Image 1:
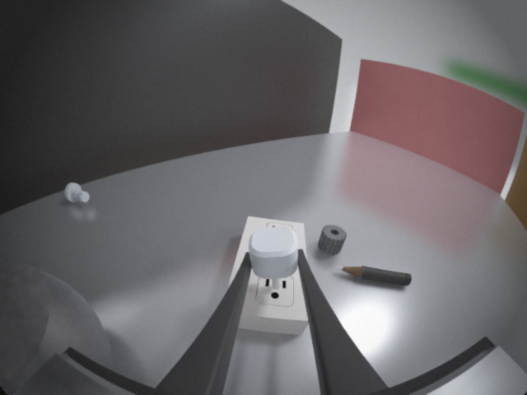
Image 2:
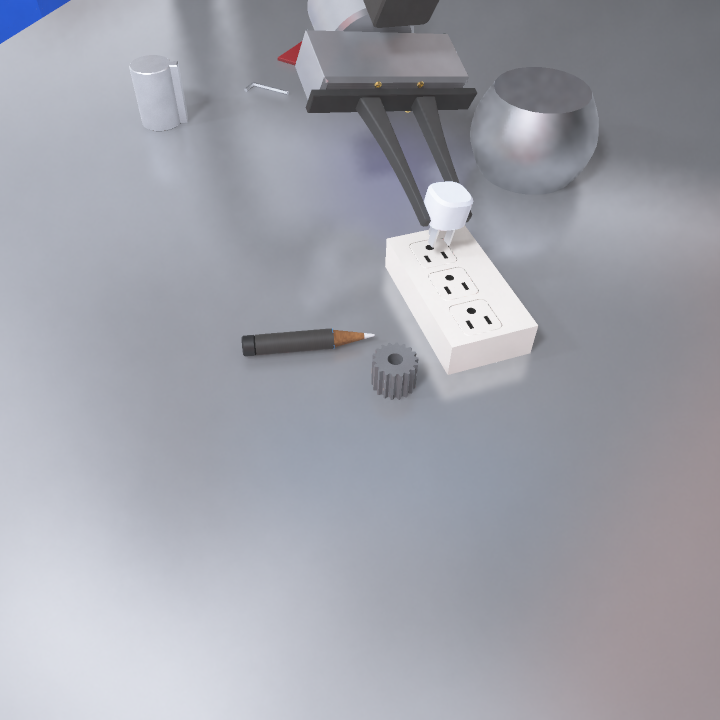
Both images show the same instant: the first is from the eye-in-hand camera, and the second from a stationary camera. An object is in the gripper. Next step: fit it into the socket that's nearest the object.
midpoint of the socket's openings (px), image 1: (275, 288)
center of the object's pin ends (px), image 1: (276, 281)
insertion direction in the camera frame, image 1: [-0.09, 0.88, 0.46]
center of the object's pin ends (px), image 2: (435, 239)
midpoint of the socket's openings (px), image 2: (433, 252)
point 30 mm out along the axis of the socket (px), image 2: (437, 217)
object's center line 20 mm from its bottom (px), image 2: (443, 215)
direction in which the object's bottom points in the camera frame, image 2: [-0.20, 0.67, 0.71]
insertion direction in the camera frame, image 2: [-0.01, 0.67, 0.74]
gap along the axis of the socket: 10.8 mm
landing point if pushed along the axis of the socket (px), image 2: (433, 251)
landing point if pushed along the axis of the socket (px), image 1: (274, 289)
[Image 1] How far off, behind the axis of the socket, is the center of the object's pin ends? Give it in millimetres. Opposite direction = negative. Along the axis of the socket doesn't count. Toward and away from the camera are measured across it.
-0.8
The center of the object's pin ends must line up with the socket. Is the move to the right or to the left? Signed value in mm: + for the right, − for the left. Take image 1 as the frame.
0.7
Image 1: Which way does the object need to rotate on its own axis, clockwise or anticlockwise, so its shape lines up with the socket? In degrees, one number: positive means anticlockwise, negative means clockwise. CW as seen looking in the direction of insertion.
-4
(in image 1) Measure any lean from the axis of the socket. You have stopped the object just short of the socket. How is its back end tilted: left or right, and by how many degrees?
Left, 11°
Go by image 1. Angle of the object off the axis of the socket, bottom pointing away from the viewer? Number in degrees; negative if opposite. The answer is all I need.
-1
